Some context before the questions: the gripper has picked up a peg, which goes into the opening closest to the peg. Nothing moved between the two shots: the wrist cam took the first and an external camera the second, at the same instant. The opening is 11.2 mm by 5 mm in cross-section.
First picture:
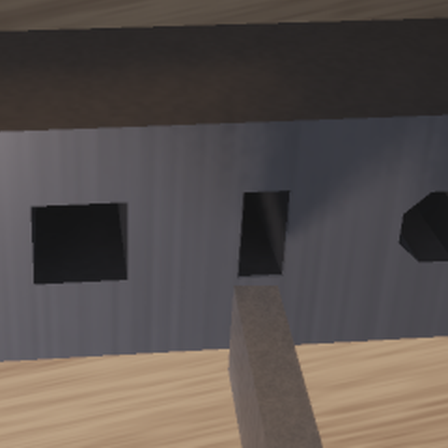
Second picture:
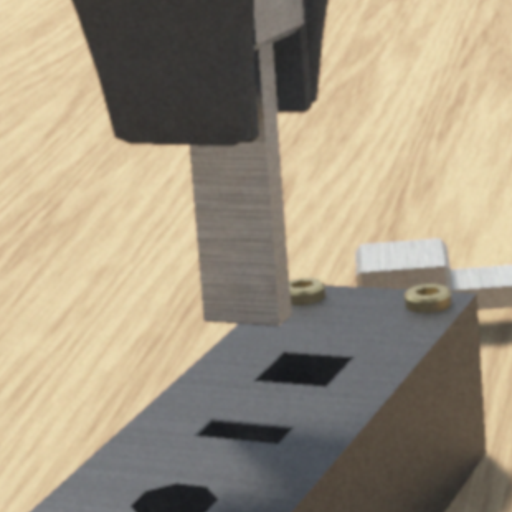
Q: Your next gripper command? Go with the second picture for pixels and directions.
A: Swing the peg's rear end 3° to the near side, pivoting on its tip. Move the peg 1.9 mm left and 4.0 mm to the near side. Then slide it straight in.
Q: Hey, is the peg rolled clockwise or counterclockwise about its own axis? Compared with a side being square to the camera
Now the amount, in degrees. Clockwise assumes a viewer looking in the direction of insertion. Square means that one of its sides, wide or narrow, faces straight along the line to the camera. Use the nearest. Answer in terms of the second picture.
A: clockwise, 25°
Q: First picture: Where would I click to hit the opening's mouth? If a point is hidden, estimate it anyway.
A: (264, 235)
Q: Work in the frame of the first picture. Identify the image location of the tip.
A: (251, 326)
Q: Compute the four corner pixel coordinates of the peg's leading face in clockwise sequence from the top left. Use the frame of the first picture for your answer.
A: (233, 283), (277, 283), (269, 367), (227, 368)
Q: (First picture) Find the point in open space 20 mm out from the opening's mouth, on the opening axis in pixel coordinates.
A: (320, 381)
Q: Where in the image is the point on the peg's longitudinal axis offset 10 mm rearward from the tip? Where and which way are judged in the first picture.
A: (271, 416)
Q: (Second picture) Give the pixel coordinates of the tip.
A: (247, 319)
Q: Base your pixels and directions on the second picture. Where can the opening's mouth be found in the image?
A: (243, 431)
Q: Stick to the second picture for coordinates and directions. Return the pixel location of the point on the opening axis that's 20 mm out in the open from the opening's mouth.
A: (227, 280)
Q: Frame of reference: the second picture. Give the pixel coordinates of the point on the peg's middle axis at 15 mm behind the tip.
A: (238, 203)
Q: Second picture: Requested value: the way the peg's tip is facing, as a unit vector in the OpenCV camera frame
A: [0.08, 0.96, 0.26]
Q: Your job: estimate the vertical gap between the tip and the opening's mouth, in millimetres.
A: 13.2 mm
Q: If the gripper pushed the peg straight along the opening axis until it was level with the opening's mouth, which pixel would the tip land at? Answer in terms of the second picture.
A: (257, 416)
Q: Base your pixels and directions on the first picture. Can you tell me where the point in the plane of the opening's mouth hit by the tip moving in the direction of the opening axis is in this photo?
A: (224, 237)
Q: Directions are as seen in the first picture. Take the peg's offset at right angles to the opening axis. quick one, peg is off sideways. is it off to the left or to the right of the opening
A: to the left
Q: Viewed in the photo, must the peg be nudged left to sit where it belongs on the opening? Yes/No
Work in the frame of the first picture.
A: No
